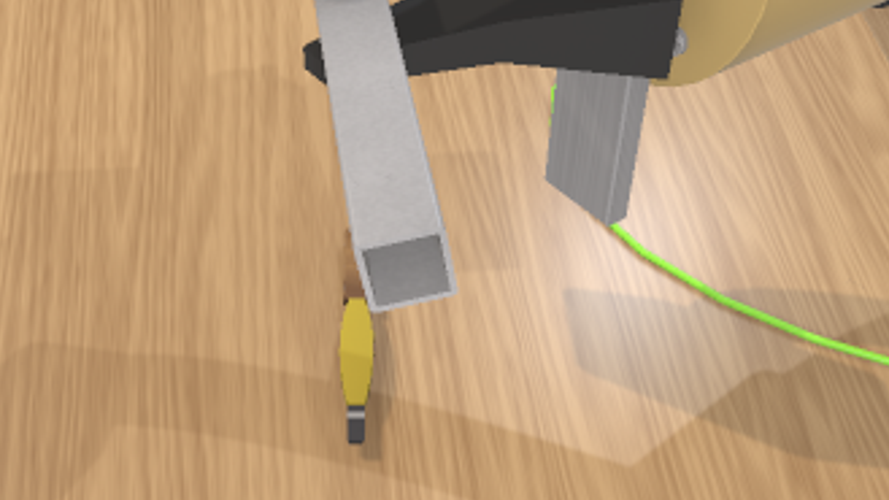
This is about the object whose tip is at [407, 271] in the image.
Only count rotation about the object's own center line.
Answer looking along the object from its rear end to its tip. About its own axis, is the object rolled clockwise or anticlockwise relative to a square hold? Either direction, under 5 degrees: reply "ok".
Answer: clockwise
